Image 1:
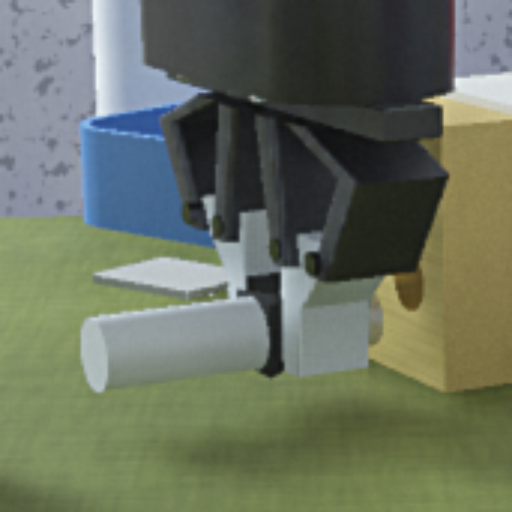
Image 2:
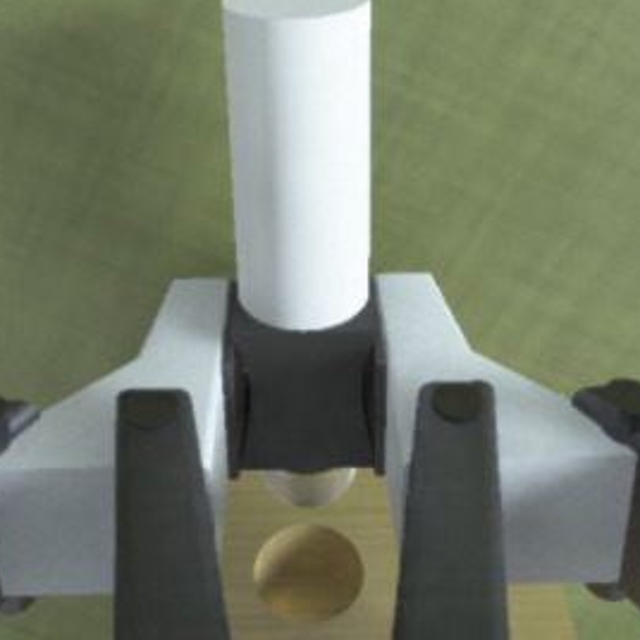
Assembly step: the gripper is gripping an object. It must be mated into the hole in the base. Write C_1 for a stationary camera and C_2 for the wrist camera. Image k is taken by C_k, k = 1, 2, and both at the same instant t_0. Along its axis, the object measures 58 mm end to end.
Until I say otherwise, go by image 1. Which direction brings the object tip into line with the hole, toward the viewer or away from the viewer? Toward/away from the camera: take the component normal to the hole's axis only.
toward
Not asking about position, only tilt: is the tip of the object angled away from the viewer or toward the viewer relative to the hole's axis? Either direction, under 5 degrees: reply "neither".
neither
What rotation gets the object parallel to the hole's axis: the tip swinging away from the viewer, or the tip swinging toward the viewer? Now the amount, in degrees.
0 degrees
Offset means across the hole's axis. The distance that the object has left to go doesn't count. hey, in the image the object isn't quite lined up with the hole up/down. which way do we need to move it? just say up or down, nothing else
up
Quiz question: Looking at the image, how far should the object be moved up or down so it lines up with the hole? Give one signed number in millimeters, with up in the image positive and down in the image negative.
+6.2 mm
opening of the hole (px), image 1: (408, 280)
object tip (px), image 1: (371, 317)
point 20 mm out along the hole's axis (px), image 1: (316, 292)
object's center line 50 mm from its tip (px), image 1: (133, 349)
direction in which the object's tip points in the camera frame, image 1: [0.90, -0.12, 0.42]
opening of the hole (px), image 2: (308, 570)
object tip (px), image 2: (308, 470)
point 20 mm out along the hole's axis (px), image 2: (305, 432)
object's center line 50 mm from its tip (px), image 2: (297, 76)
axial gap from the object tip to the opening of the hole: 8.2 mm
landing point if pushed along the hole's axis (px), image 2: (309, 522)
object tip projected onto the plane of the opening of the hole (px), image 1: (408, 312)
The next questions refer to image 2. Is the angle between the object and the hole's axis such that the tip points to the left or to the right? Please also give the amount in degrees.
0 degrees
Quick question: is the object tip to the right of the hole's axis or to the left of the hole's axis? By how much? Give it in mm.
right, 0.2 mm
